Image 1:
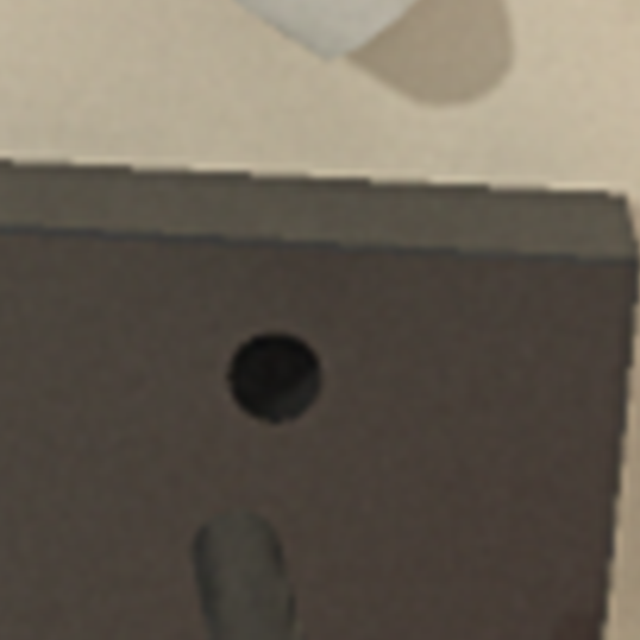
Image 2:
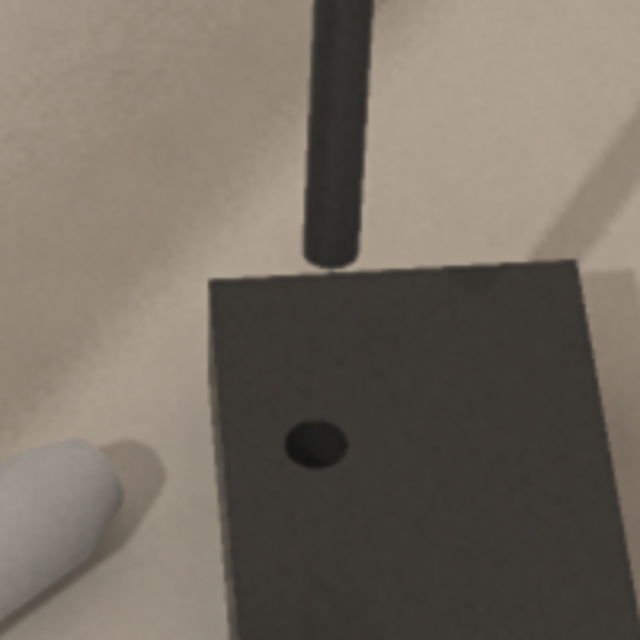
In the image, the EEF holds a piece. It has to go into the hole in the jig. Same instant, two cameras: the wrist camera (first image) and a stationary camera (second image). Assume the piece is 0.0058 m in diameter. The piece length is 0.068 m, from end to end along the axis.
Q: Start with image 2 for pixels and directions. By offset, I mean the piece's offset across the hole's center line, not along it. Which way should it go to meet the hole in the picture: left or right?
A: Left
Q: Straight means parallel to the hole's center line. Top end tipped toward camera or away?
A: away
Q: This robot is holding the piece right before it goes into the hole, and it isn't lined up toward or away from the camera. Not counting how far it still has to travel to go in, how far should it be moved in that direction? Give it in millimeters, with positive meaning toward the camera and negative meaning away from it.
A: -1.9 mm
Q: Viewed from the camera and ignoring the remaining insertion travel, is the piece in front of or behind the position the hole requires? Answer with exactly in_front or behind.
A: in_front
